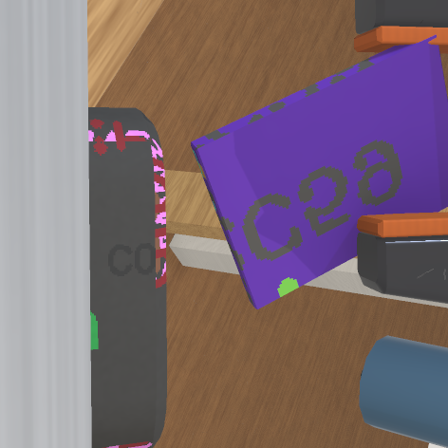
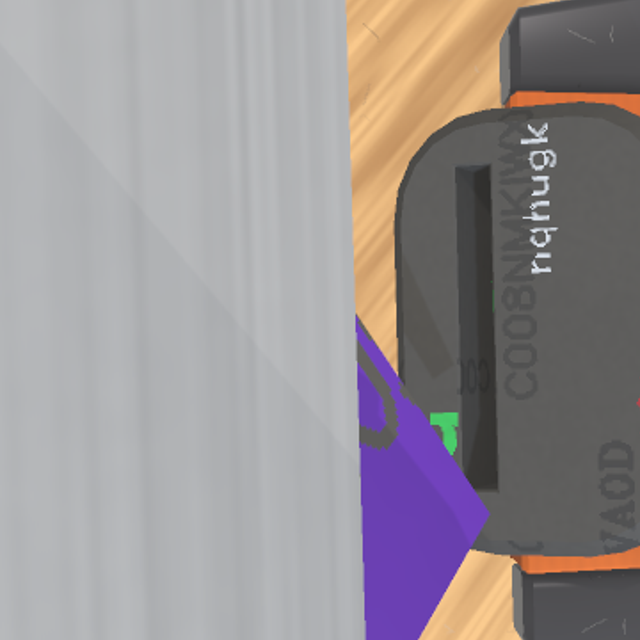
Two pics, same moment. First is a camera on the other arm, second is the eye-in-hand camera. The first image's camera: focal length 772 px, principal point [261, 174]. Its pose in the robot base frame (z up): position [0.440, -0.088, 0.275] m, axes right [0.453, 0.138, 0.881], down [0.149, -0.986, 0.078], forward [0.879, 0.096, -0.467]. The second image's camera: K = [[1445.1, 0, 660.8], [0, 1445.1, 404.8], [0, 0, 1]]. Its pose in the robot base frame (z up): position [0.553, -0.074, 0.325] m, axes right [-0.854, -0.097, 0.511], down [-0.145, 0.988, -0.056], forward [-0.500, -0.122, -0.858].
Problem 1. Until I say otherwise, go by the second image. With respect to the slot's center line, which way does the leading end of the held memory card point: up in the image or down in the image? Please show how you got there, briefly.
Leading end at [387, 380]
10 mm back along its center line: [331, 449]
If it were straight, that would be at [310, 383]
The difference has a component of 66.3 px down in the image
At about 15.83 px/mm, that's 66.3 / 15.83 = 4.2 mm
Its rear end leans asin(4.2 / 10) = 25° that way, so its leading end points up in the image
=> up
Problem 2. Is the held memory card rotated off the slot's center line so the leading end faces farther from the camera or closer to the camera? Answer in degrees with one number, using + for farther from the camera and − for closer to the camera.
6
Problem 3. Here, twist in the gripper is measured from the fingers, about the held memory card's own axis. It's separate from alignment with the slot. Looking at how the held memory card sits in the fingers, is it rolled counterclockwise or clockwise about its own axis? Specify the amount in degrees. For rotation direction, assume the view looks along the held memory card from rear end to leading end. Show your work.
Across its leading end, its midline runs from [288, 233] to [479, 517]
Square in the fingers, that would run from [352, 216] to [419, 528]
So it's rolled about 23° counterclockwise
=> counterclockwise, 23 degrees
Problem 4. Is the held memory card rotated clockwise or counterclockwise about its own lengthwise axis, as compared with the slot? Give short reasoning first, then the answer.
Across its leading end, its midline runs from [288, 233] to [479, 517]
Matched to the slot, that would run from [348, 216] to [422, 528]
So it's rolled about 22° counterclockwise
=> counterclockwise
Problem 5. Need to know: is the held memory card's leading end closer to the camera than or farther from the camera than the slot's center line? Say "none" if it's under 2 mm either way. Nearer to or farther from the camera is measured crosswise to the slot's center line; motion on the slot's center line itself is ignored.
none
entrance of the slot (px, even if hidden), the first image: [132, 271]
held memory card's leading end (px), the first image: [224, 231]
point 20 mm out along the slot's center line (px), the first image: [298, 261]
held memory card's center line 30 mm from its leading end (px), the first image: [434, 124]
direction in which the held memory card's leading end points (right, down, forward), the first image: [-0.87, 0.43, -0.23]
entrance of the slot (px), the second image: [475, 328]
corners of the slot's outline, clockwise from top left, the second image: [453, 166], [488, 164], [496, 490], [462, 490]
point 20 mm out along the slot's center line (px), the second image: [339, 322]
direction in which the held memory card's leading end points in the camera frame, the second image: [0.19, -0.45, 0.87]
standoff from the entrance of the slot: 11.2 mm
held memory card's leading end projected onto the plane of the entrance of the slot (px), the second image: [458, 378]
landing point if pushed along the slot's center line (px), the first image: [129, 235]
